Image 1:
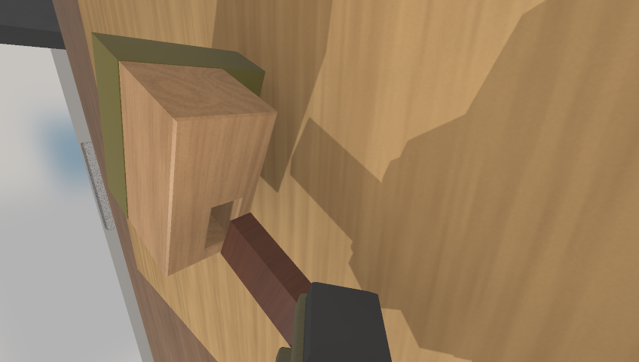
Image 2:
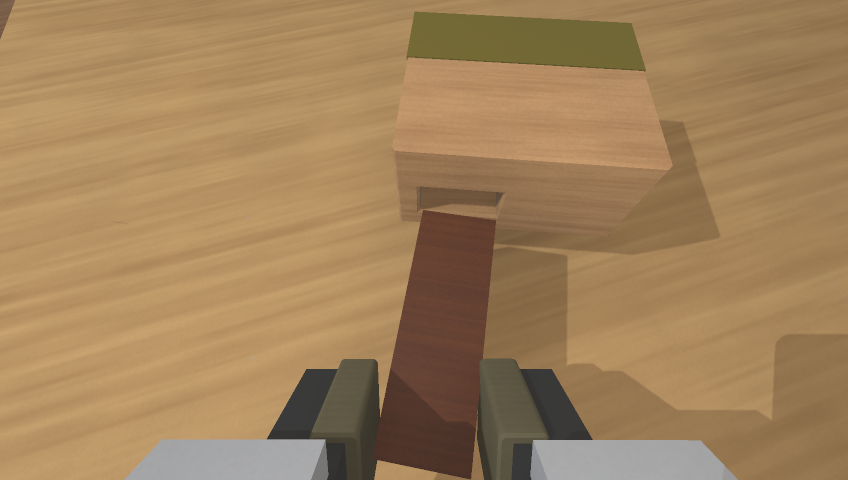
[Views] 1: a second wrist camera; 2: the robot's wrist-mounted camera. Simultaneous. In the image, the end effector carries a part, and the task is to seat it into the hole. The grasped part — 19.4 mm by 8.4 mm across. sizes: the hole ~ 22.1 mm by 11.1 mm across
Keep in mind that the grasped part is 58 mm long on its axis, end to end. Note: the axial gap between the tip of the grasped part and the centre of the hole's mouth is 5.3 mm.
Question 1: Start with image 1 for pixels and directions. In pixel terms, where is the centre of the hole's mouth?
(222, 225)
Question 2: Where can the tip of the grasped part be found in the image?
(234, 233)
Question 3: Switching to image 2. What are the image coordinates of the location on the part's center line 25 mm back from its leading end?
(444, 311)
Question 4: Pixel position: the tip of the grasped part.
(458, 222)
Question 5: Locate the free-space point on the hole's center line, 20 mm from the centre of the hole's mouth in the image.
(455, 269)
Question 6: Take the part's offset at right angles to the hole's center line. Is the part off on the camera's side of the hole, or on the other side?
the other side
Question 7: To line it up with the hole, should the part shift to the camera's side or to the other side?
the camera's side
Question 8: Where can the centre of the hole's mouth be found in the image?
(459, 203)
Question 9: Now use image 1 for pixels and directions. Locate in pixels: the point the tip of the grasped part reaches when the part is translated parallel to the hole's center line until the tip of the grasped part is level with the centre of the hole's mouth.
(227, 223)
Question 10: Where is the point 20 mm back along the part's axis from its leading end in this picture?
(267, 274)
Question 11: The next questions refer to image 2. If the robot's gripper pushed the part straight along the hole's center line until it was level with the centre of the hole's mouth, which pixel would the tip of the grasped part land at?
(458, 206)
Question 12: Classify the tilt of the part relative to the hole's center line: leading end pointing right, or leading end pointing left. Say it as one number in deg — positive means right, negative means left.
4.8
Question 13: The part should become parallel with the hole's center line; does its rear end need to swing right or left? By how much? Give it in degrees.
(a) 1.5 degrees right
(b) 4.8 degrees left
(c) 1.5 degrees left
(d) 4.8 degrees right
d
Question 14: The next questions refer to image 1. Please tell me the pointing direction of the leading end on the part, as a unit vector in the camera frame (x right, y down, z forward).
[-0.68, -0.65, 0.35]
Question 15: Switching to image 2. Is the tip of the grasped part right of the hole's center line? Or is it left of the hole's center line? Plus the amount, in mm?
left, 0.1 mm
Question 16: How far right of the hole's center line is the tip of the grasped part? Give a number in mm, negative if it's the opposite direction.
-0.1
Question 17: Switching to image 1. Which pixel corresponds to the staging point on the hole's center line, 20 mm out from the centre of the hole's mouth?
(254, 263)
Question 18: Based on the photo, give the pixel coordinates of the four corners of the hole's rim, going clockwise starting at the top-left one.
(212, 208), (240, 199), (231, 238), (205, 250)
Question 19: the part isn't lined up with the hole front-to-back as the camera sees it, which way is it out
back, away from the camera
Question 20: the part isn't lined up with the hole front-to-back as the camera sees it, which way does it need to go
forward, toward the camera
